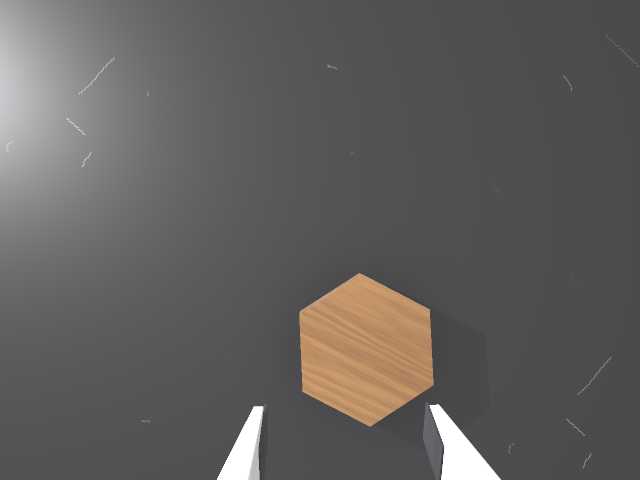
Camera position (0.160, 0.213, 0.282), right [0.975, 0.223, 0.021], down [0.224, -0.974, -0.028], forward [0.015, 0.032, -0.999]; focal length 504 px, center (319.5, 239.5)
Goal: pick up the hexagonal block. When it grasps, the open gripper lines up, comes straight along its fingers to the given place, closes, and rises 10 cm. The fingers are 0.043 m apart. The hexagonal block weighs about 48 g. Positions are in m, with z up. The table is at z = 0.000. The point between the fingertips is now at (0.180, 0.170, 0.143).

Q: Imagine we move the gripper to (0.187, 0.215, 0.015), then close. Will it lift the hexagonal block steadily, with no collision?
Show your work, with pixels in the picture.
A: Open fingertips: (319, 260) and (400, 260)
Their height above the table: 0.015 m
Way in: clear.
The fingers overlap it by 0.008 m from their tips.
They meet a corner or a slope.
That's too steep for friction to hold.
Answer: No
